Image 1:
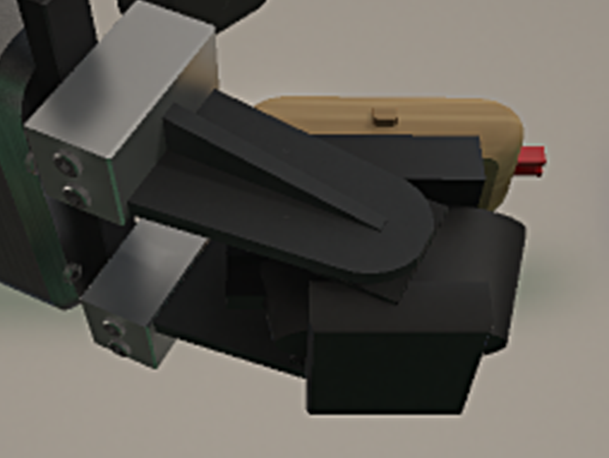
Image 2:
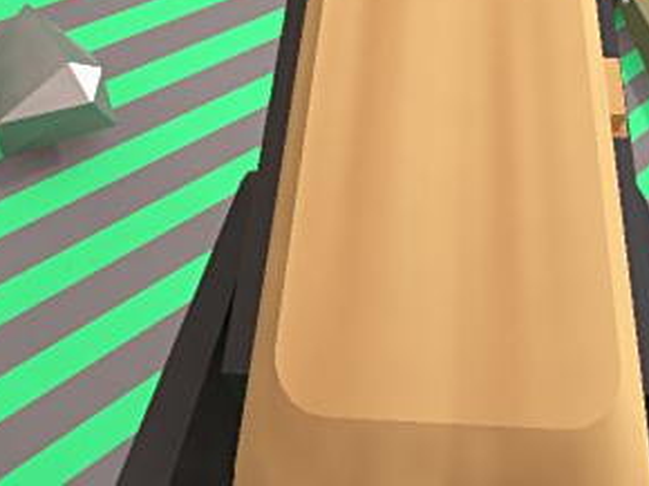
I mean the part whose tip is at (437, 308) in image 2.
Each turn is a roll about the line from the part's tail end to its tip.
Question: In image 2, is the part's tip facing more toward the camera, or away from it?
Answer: Away
